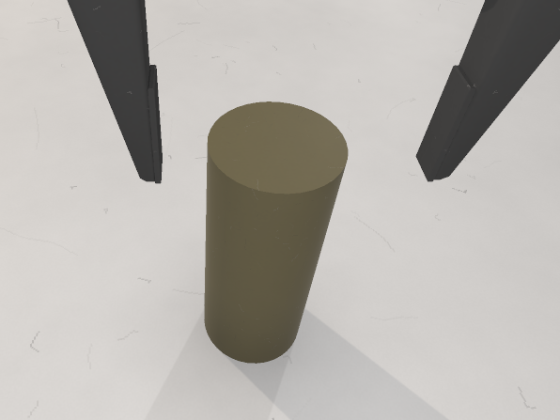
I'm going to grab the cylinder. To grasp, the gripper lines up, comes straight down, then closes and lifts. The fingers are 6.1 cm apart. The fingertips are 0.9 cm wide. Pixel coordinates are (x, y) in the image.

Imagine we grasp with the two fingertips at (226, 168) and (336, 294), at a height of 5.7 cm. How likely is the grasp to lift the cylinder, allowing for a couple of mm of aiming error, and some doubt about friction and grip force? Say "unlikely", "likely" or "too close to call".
likely
